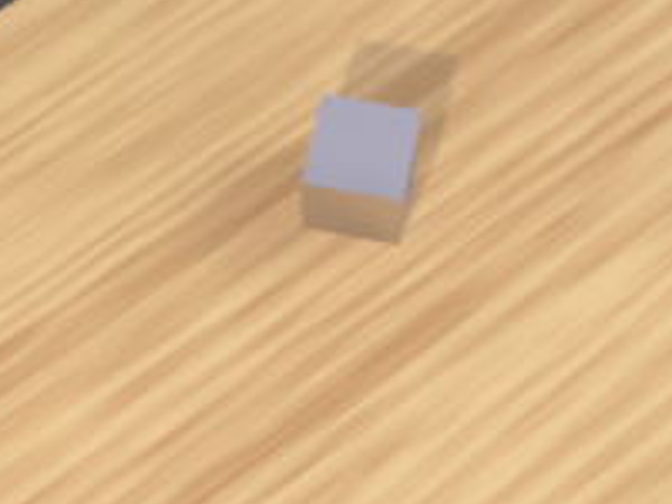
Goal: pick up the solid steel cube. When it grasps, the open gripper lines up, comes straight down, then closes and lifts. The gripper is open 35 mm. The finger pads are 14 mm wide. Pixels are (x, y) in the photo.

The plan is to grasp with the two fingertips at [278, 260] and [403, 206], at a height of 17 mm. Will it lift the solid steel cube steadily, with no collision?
No.
